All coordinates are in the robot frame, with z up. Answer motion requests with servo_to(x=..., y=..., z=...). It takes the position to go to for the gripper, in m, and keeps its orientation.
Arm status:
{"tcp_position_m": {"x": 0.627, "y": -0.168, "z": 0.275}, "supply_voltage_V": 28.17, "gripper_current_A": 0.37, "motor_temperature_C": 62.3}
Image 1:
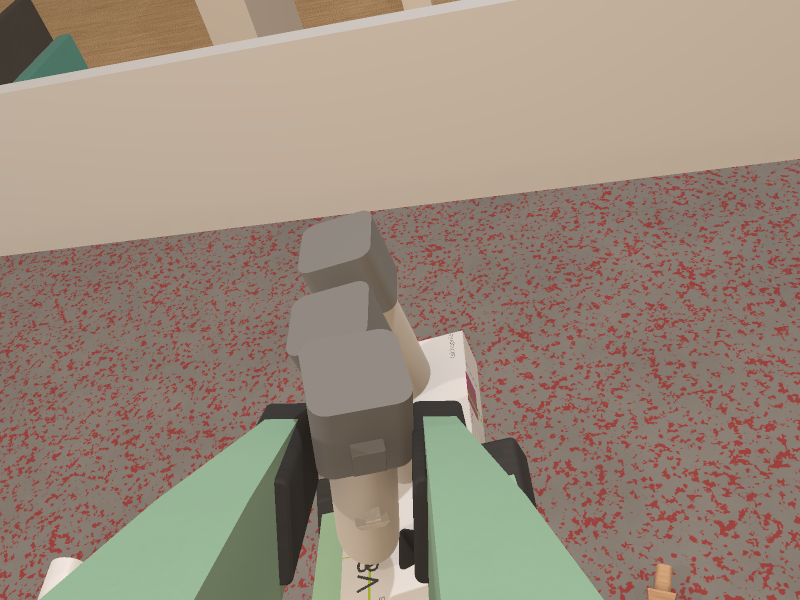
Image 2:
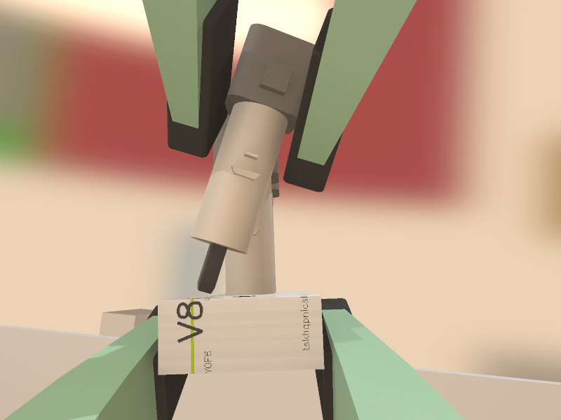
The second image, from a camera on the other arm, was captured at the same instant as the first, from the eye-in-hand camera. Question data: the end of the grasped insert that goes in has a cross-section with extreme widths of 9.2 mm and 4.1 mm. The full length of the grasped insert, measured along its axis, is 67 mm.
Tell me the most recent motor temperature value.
62.3 C

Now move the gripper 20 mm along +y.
servo_to(x=0.627, y=-0.148, z=0.275)
